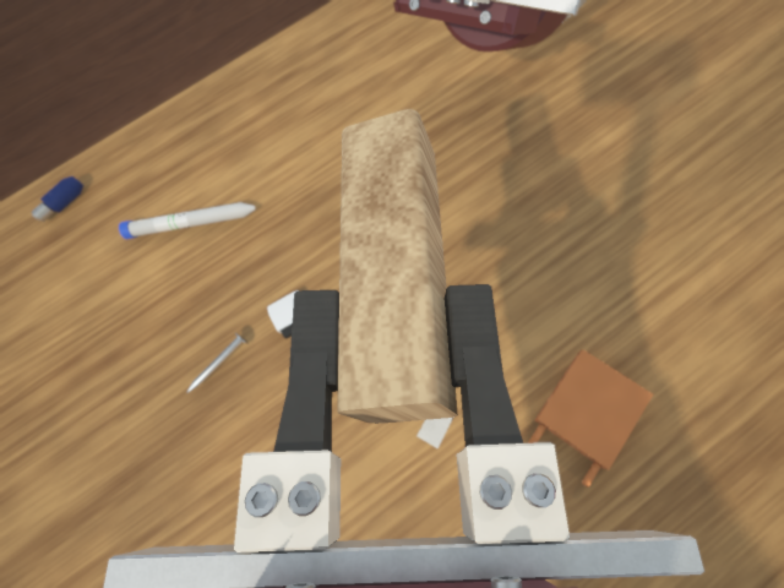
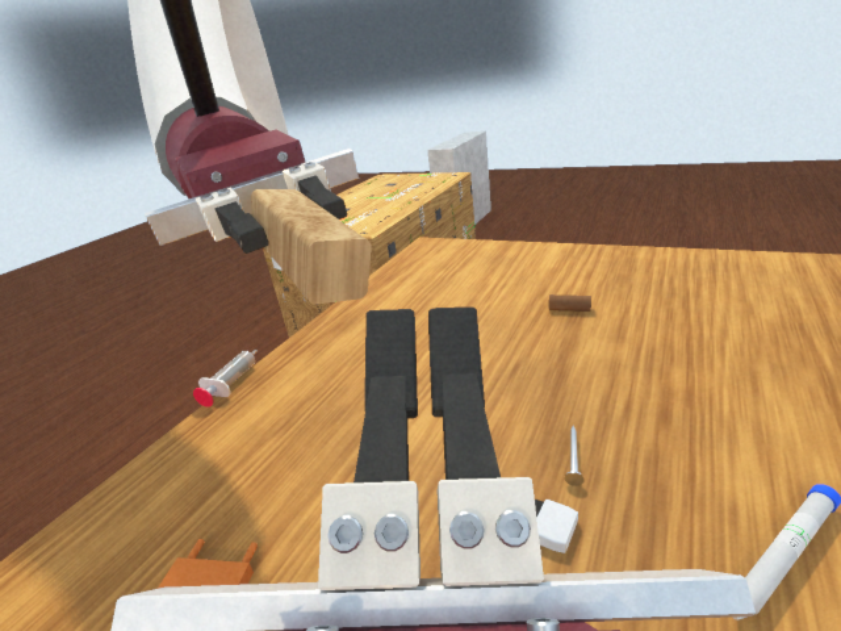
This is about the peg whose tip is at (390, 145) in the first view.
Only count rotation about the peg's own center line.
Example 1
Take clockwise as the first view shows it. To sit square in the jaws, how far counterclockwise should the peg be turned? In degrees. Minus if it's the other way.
-18.3

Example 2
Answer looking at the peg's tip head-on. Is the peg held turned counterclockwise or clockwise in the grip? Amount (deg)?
Clockwise, 18.3°
